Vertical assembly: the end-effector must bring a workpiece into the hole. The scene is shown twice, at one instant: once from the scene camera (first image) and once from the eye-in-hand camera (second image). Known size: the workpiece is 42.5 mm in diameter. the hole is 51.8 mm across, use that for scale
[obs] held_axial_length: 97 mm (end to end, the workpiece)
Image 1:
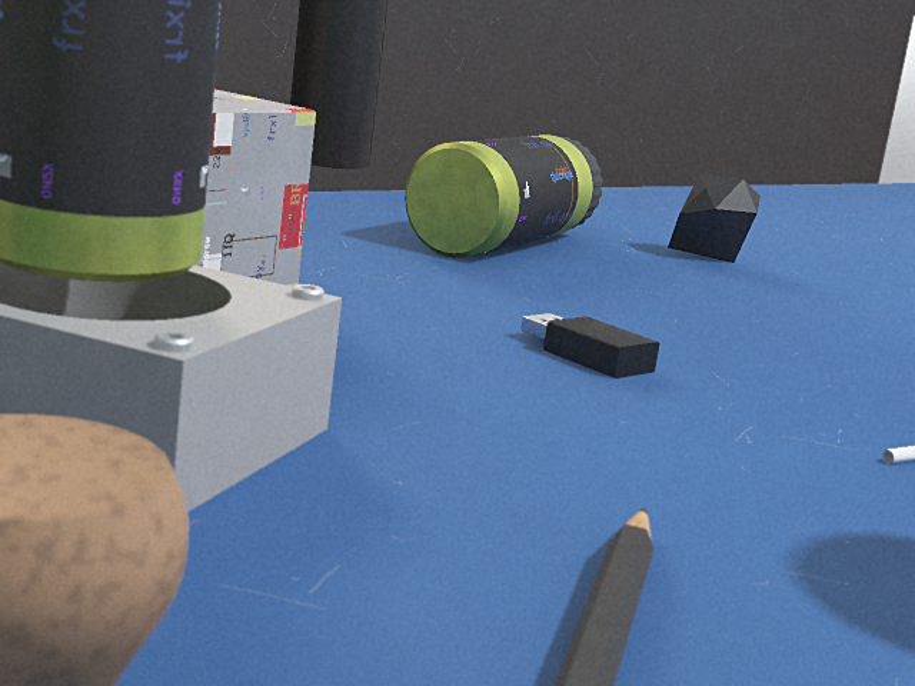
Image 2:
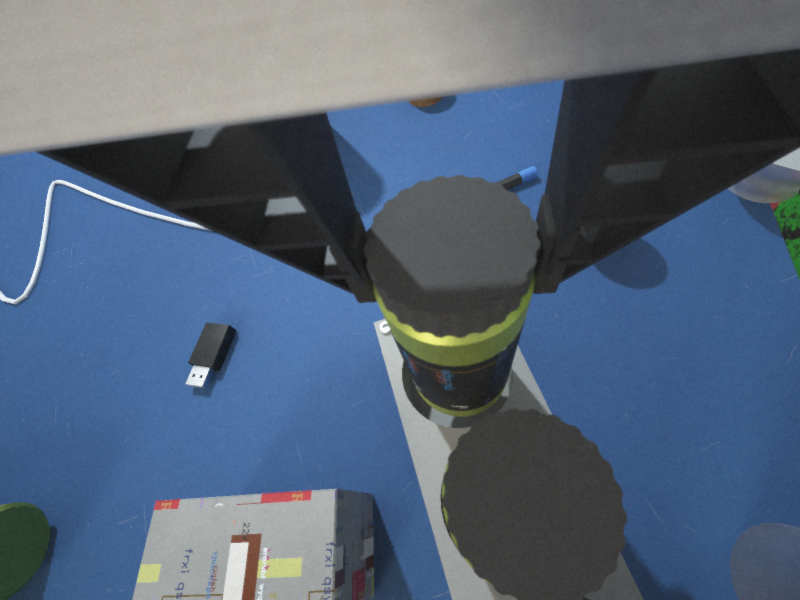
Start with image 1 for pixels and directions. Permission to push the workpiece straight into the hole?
Yes. It's lined up and straight, so push it straight in.
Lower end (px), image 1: [92, 257]
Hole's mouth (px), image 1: [101, 285]
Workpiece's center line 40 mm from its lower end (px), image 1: [103, 54]
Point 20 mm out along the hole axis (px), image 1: [107, 187]
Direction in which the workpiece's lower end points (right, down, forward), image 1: [-0.13, 0.96, 0.26]
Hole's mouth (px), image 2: [455, 371]
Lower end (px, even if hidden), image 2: [459, 369]
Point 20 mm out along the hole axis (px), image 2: [454, 356]
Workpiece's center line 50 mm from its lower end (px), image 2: [455, 323]
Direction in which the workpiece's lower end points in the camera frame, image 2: [0.16, 0.48, 0.86]
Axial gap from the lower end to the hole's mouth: 6 mm
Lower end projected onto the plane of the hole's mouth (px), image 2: [459, 373]
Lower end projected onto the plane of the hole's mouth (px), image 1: [90, 284]
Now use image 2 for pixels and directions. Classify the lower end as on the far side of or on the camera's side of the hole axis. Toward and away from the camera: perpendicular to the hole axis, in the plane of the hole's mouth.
Camera's side
